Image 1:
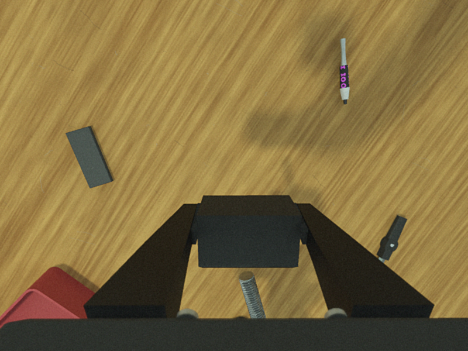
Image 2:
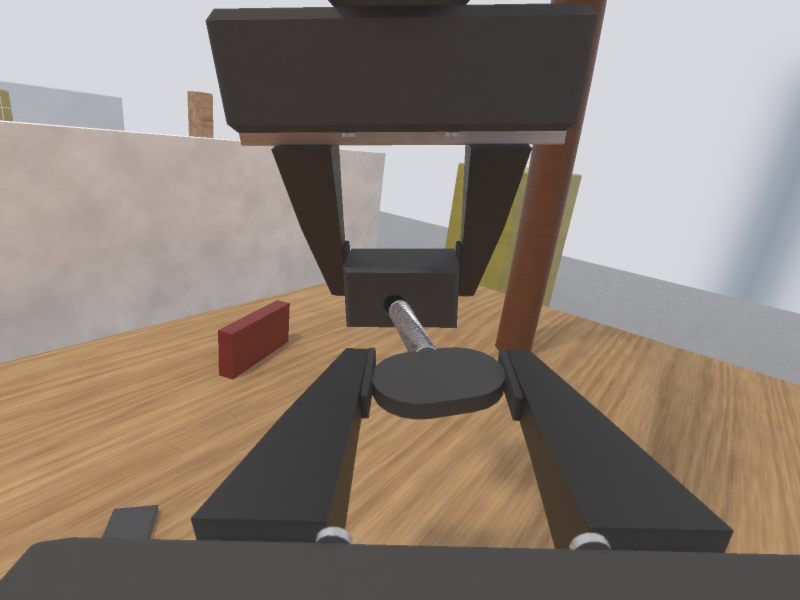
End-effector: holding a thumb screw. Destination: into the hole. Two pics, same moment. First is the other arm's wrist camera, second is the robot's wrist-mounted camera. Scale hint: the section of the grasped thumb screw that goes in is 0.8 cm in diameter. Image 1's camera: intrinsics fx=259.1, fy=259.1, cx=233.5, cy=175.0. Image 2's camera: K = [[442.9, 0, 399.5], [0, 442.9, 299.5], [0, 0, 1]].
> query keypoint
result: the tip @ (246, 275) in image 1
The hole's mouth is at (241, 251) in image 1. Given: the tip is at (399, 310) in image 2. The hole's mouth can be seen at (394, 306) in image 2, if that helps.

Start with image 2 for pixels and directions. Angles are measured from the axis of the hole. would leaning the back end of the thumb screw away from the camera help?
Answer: yes

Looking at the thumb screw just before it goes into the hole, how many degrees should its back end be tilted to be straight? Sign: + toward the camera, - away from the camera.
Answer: -2°

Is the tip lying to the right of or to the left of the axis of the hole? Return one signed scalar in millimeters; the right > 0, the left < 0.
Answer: 1.9

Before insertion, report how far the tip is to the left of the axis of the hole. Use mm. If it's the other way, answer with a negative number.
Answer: -1.9

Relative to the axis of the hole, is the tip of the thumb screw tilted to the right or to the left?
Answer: Left

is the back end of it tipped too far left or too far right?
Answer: right

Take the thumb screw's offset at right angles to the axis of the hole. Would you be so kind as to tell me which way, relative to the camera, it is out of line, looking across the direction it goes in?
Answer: Toward the camera

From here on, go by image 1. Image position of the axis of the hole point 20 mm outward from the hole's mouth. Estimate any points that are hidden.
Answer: (241, 285)

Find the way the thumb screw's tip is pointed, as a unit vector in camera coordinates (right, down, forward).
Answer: [-0.26, -0.93, -0.25]

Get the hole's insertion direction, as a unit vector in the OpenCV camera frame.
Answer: [0.00, -0.97, -0.26]

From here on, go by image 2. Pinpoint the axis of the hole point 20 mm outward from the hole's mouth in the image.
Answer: (392, 330)

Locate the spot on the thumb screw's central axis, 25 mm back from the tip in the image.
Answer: (417, 342)

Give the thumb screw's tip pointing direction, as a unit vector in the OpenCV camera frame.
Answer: [-0.22, -0.38, 0.90]

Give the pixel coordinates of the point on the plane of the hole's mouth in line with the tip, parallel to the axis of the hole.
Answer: (400, 297)

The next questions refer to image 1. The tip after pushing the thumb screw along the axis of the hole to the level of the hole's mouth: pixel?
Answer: (246, 255)

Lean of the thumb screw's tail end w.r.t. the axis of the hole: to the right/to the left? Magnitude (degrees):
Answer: 15 degrees right
